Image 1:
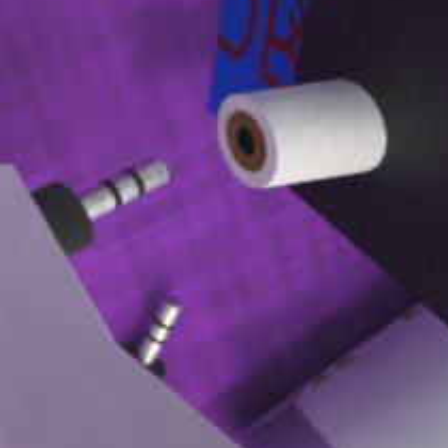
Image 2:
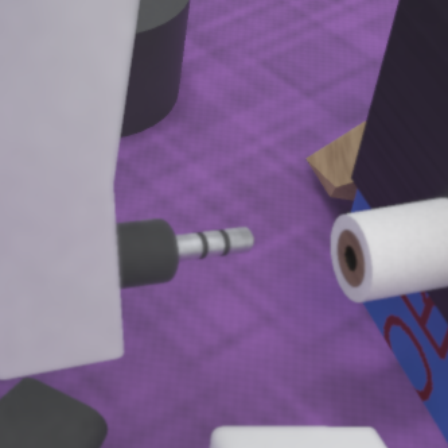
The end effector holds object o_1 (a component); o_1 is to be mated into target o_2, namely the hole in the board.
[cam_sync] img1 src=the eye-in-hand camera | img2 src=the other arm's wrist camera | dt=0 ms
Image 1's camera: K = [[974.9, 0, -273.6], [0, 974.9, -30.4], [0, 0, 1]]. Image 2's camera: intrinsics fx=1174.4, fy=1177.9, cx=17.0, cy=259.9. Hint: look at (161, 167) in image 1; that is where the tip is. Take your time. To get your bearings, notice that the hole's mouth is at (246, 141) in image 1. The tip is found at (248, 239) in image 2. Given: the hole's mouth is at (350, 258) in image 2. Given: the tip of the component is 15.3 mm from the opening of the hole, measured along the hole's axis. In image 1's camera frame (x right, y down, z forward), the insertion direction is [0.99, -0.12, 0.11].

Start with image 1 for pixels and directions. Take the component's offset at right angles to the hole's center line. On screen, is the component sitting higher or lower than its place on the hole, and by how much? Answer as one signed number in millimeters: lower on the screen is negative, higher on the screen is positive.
-2 mm
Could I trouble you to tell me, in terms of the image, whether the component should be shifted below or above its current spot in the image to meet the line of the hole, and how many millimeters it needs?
Above, 2 mm
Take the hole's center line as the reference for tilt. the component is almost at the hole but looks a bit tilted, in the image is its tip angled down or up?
its tip is angled up.
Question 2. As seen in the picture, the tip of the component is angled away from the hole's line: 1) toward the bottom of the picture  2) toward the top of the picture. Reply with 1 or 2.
2
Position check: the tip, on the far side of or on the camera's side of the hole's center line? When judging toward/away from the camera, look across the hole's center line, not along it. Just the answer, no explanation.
Camera's side
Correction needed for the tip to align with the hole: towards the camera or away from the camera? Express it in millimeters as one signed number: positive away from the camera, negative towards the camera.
5
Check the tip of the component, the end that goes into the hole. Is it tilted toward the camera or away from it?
Away from it
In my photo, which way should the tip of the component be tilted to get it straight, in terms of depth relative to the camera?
Toward the camera
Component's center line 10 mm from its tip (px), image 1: (96, 200)
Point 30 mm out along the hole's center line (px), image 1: (31, 174)
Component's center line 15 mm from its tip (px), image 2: (154, 251)
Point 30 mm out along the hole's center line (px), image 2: (146, 294)
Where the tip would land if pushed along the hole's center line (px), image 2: (352, 221)
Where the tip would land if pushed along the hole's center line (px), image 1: (274, 149)
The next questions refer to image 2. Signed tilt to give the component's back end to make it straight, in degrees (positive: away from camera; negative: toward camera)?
+16°
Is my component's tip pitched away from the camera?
Yes.
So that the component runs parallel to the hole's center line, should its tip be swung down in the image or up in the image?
Up
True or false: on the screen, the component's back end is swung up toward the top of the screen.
True
